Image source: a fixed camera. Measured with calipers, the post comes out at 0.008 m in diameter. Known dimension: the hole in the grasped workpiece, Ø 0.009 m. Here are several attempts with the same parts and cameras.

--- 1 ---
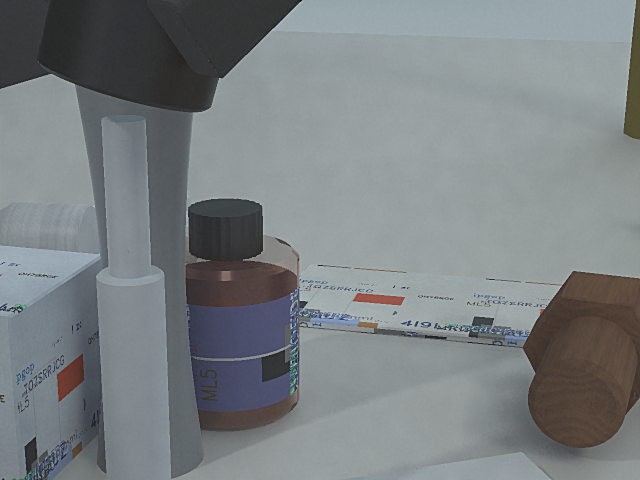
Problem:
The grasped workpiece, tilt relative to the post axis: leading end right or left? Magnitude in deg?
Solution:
17° left
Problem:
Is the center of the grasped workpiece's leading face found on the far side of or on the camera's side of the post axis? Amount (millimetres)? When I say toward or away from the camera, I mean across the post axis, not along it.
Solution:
0.0 mm
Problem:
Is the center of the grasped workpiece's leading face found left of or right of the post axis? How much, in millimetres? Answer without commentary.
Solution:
0.4 mm right
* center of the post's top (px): [123, 118]

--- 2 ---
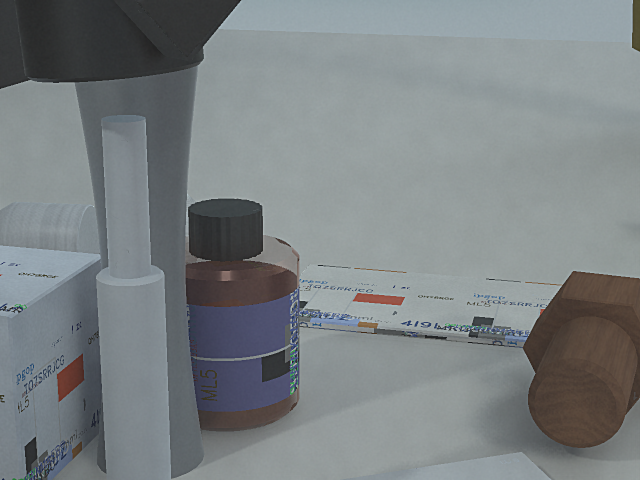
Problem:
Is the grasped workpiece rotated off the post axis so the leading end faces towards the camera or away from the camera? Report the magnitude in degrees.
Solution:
2° towards
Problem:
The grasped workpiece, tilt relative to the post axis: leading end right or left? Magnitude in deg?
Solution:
4° right
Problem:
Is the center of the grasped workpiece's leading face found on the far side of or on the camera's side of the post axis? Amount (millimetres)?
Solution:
1.5 mm to the far side
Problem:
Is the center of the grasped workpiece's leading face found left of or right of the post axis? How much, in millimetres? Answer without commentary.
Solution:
0.9 mm left
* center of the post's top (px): [123, 118]

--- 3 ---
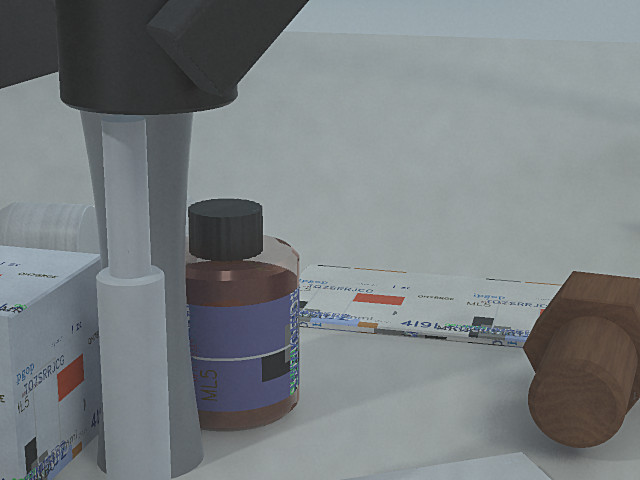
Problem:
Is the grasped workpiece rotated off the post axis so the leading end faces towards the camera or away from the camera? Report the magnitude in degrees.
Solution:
0°
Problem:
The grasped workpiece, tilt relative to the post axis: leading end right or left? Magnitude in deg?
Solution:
0°
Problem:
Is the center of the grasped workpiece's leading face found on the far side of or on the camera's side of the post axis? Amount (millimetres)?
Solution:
1.3 mm to the far side
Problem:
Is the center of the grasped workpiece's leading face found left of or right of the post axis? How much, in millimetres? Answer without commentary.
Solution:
5.0 mm right
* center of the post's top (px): [123, 118]

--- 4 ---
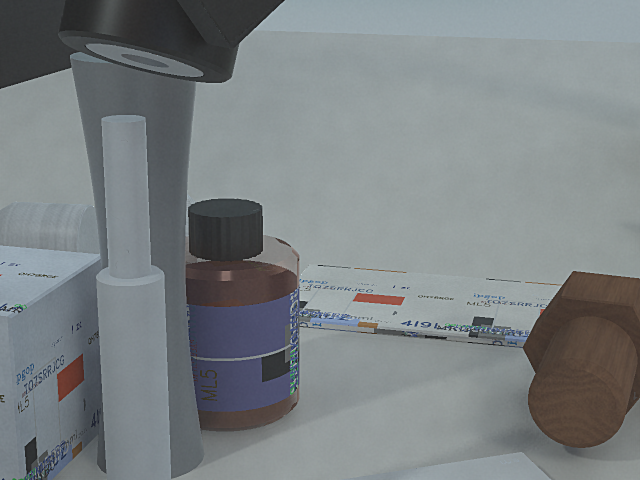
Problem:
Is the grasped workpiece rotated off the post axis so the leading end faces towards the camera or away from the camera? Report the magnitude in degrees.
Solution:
15° towards
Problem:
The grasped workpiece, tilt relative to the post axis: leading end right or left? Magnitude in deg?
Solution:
15° left
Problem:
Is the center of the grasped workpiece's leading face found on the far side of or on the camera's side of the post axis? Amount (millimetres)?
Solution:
2.4 mm to the far side
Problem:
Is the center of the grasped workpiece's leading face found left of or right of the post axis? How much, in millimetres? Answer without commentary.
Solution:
4.3 mm right
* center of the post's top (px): [123, 118]

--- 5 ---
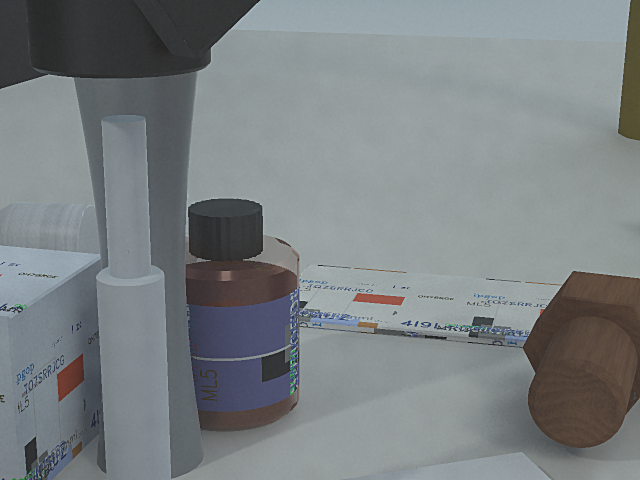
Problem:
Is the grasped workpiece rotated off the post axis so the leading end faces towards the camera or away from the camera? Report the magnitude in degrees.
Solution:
0°
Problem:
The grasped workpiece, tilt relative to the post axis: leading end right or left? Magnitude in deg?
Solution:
0°
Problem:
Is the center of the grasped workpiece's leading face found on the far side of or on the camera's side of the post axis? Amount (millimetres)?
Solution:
0.1 mm to the far side
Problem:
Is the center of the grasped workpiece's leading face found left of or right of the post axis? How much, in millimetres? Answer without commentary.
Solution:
0.1 mm right
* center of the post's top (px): [123, 118]
